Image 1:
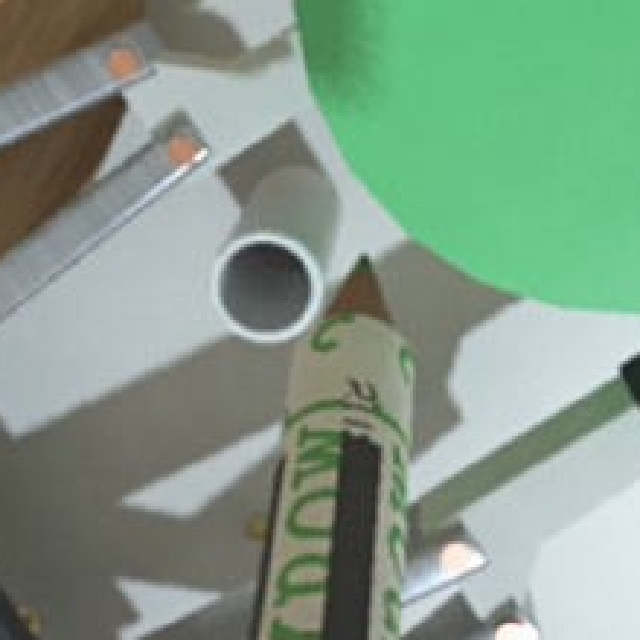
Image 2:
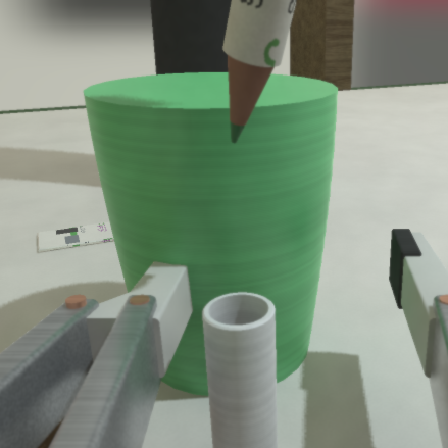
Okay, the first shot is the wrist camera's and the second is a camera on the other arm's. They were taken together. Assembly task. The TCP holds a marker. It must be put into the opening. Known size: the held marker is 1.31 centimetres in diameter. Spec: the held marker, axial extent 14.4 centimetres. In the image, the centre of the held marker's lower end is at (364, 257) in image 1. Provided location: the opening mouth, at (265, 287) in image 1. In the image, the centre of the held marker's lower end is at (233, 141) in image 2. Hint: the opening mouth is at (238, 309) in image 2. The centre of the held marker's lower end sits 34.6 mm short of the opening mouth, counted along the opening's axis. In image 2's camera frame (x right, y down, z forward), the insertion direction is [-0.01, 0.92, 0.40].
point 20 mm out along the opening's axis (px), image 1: (249, 326)
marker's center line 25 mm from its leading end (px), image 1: (351, 383)
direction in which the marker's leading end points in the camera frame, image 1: [0.11, -0.51, 0.85]
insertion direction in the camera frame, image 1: [0.11, -0.21, 0.97]
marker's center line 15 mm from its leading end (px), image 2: (246, 83)
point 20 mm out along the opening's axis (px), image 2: (235, 229)
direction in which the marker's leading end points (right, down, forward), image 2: [-0.27, 0.79, 0.55]
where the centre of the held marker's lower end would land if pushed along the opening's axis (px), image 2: (239, 269)
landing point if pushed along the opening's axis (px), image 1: (374, 199)

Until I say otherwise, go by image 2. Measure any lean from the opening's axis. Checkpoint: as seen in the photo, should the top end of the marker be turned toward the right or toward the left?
left

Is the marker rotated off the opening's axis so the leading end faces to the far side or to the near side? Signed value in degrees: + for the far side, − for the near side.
13

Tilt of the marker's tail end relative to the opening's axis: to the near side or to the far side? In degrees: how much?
13 deg to the near side

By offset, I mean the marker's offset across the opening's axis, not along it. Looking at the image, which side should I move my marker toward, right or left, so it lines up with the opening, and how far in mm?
Left, 0.6 mm

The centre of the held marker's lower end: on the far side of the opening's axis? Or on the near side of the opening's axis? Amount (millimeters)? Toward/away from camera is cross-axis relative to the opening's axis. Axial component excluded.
20.7 mm to the far side

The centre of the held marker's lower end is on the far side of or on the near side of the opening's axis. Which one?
far side
